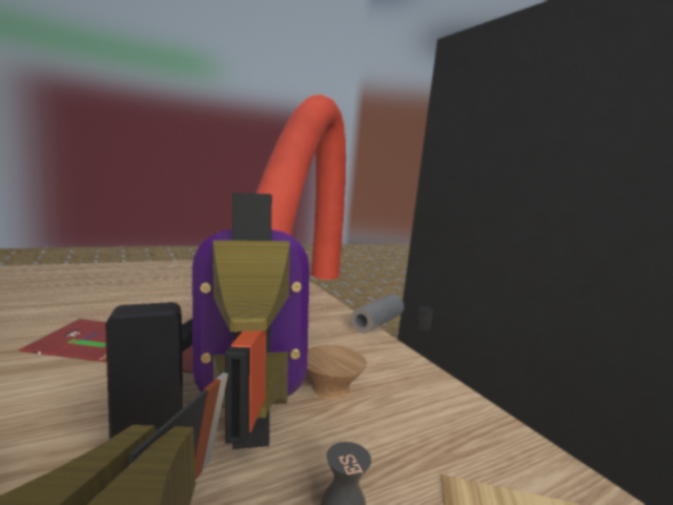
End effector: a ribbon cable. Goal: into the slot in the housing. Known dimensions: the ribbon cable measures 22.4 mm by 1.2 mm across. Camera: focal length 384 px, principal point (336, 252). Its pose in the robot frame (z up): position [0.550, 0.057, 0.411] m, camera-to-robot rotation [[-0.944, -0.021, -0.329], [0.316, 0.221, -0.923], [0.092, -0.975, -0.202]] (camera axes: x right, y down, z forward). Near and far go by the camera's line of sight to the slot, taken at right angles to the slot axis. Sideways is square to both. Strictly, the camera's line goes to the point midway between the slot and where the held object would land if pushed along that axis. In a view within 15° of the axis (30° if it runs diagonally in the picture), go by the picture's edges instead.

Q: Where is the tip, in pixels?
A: (216, 417)
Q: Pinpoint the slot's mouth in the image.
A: (235, 399)
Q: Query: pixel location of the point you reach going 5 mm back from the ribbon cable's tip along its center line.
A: (207, 427)
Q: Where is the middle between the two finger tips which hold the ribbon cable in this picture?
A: (166, 452)
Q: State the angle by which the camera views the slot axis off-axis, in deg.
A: 30°
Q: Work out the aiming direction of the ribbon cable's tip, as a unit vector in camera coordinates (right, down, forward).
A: [0.12, -0.04, 0.99]
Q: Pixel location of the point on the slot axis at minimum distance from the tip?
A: (215, 432)
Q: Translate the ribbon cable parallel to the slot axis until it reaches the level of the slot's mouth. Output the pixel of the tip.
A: (236, 386)
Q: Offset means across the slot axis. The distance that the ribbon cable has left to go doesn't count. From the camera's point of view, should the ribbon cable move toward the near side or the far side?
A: Toward the far side.
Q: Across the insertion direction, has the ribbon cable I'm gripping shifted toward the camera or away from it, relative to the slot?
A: It has shifted toward the camera.
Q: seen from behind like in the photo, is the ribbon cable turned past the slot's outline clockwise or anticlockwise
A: clockwise
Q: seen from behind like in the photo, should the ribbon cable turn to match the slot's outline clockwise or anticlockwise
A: anticlockwise
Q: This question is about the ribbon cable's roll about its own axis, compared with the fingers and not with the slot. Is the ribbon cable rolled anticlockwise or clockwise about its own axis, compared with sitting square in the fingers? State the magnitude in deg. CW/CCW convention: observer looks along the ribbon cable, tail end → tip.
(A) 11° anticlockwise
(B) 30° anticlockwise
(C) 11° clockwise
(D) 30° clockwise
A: C
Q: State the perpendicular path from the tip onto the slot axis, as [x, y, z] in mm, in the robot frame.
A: [0.1, 0.4, -3.9]
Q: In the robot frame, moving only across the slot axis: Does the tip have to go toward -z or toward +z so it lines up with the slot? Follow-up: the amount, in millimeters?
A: -z, 3.9 mm
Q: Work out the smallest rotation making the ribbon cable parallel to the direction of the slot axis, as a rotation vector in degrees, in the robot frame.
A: [-3, 0, 6]
